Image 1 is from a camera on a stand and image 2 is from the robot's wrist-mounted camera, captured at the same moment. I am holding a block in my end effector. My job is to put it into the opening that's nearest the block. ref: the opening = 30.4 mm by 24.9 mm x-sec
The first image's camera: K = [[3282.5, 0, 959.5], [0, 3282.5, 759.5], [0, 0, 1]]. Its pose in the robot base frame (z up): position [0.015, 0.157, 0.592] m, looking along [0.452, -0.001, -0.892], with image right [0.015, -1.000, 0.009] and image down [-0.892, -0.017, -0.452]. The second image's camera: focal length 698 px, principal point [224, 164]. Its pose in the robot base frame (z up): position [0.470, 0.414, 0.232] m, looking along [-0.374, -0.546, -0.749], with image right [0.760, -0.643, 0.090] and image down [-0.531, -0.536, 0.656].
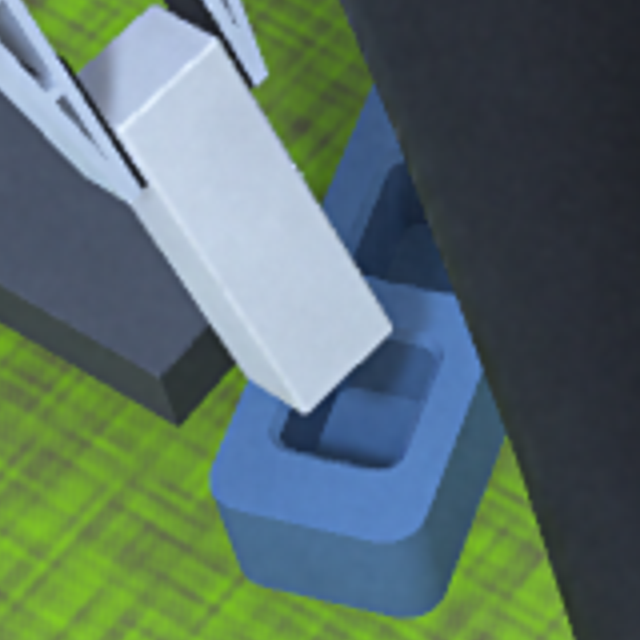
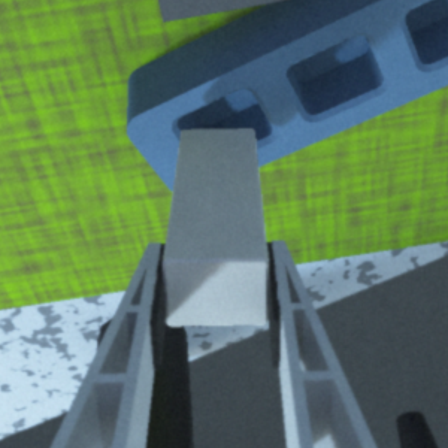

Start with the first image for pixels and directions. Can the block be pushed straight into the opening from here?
No. Swing the block's back end 12 deg right and 11 deg towards the camera, pivoting on its leading end. Roll it 27 deg counterclockwise, as seen from its back end. Shift the block 4.7 mm right. Then slide it straight in.
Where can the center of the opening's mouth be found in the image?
[356, 392]
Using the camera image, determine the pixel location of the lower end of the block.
[320, 353]
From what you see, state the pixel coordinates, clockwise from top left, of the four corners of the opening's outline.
[323, 319], [438, 344], [390, 467], [273, 440]
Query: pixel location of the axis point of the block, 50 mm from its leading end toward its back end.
[211, 182]
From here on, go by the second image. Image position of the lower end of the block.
[218, 154]
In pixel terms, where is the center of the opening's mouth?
[225, 130]
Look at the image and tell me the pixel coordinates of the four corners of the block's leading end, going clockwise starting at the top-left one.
[182, 130], [253, 129], [252, 177], [184, 179]
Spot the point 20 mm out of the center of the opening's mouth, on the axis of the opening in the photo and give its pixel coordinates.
[231, 165]
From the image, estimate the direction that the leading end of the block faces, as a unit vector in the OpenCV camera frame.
[0.00, -0.43, 0.90]
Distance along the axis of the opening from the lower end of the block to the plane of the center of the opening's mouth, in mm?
16.3 mm
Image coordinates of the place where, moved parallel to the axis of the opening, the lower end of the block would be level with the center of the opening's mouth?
[214, 125]
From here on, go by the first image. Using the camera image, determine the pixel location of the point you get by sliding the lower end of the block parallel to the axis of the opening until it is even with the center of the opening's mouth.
[334, 398]
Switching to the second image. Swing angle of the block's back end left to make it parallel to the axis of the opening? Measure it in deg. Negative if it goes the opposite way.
-3
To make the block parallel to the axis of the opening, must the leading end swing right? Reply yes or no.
no
